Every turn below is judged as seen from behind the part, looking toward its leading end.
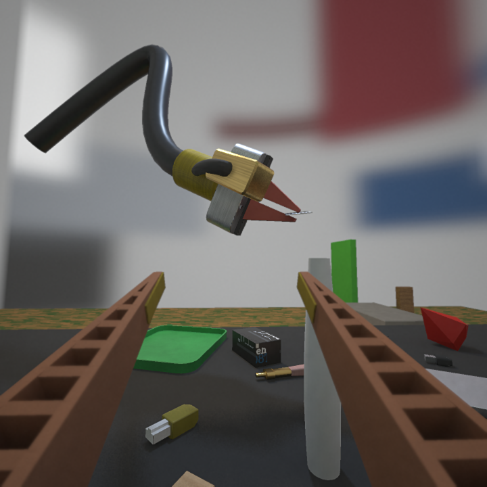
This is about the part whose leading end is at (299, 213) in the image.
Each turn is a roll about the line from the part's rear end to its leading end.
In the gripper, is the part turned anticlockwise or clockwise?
clockwise
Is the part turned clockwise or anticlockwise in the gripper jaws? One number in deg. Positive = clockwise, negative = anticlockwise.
28.8
